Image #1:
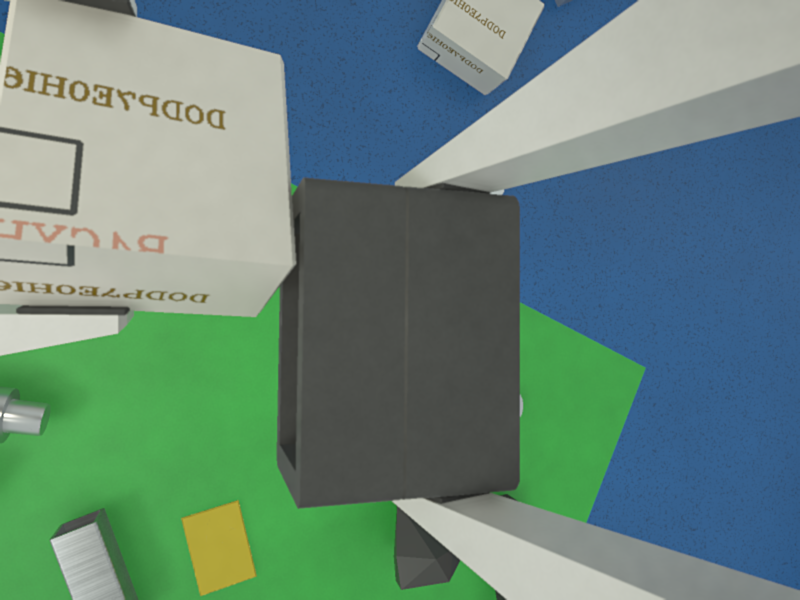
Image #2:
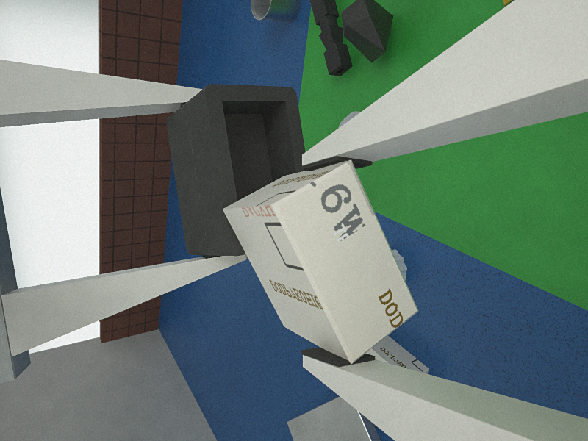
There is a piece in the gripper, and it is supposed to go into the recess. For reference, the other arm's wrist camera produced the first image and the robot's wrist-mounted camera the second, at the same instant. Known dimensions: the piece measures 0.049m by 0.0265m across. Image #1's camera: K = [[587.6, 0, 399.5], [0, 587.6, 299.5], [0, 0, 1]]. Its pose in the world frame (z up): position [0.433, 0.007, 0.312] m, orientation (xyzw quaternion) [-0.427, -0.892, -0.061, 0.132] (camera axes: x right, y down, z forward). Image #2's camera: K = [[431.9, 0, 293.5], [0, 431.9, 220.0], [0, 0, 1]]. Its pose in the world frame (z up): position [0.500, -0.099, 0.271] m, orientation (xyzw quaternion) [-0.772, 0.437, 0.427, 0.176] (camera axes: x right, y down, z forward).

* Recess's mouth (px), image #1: (288, 338)
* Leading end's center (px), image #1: (272, 188)
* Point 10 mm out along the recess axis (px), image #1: (240, 338)
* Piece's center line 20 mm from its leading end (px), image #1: (173, 173)
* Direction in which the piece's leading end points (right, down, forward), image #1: [0.89, 0.07, 0.46]
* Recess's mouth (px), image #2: (265, 167)
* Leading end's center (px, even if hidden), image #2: (282, 251)
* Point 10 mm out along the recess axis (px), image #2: (279, 162)
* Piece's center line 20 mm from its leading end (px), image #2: (306, 254)
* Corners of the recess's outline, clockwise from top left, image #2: (221, 100), (285, 101), (304, 226), (243, 238)
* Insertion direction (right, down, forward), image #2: [-0.55, 0.06, 0.83]
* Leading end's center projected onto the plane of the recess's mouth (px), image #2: (277, 251)
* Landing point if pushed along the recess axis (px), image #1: (291, 190)
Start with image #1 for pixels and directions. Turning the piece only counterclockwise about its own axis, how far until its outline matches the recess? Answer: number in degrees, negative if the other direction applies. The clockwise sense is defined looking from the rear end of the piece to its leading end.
-20
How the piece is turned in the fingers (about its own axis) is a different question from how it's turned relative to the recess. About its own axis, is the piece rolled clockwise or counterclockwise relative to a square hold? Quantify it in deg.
30 deg counterclockwise
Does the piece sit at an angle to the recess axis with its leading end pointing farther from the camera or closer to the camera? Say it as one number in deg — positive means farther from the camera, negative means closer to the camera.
9
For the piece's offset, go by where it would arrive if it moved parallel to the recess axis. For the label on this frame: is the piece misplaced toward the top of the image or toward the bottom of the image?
Top
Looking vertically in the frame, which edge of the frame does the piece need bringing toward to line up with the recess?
The bottom edge
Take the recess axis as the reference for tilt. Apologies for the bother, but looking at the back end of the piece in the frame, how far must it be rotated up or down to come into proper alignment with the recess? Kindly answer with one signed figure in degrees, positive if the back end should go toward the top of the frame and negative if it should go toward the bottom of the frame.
-3°
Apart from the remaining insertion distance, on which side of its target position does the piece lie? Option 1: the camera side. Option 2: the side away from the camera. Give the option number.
2
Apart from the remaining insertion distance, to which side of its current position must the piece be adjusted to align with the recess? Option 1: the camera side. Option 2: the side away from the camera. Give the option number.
1
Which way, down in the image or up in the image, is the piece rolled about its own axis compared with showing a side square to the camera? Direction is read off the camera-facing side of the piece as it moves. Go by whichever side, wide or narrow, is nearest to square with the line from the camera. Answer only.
Up
